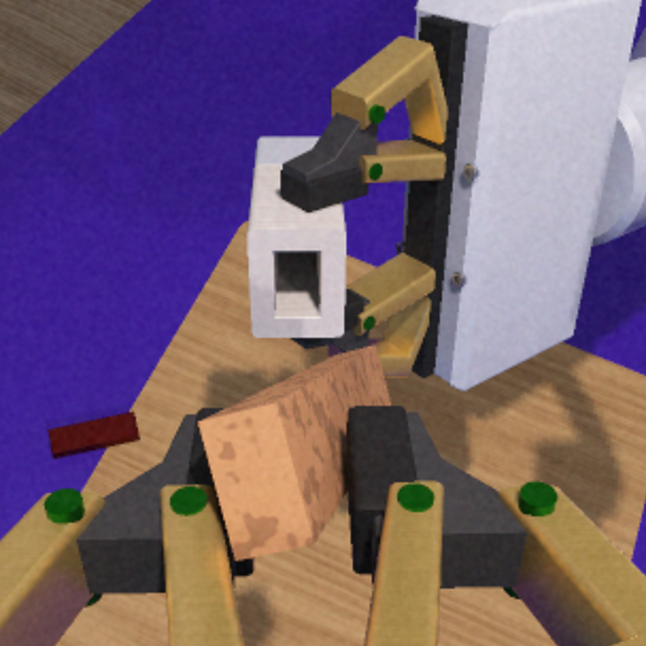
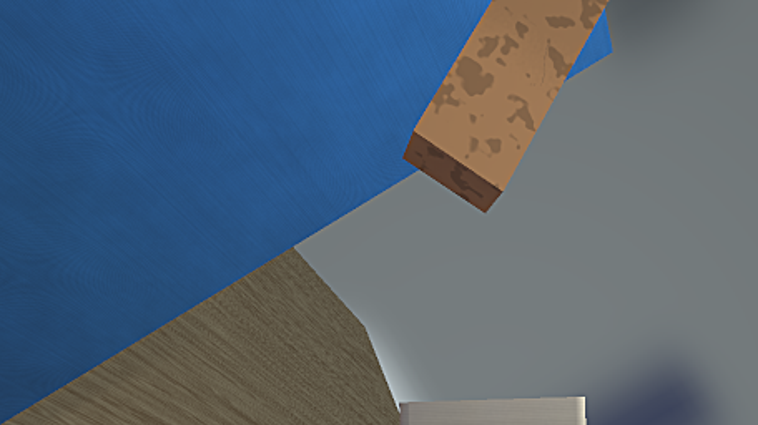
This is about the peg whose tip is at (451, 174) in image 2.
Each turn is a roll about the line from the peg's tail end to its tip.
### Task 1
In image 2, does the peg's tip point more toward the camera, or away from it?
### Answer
toward
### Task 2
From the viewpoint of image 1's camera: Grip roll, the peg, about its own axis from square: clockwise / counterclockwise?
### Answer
counterclockwise
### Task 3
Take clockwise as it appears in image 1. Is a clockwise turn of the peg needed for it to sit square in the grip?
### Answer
yes
